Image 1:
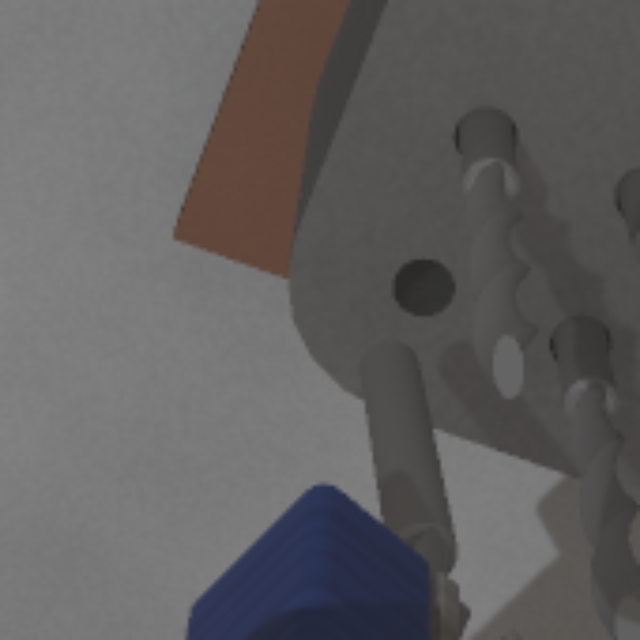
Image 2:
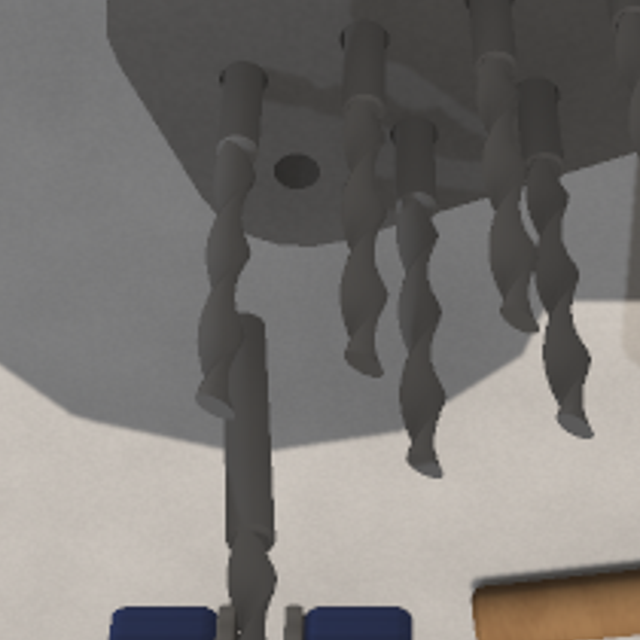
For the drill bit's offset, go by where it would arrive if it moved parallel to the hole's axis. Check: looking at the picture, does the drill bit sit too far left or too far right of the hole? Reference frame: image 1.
Too far left

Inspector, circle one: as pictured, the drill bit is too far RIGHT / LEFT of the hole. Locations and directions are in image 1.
Left

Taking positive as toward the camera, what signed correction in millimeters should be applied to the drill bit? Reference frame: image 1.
-3.3 mm

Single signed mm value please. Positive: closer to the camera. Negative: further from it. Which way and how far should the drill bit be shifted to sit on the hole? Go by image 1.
-3.3

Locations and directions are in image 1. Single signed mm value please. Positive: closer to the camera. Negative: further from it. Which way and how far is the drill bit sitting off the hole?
3.3

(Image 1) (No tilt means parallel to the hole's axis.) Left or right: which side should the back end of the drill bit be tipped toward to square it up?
Left

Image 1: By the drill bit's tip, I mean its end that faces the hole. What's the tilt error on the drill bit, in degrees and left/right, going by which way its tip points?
5° left
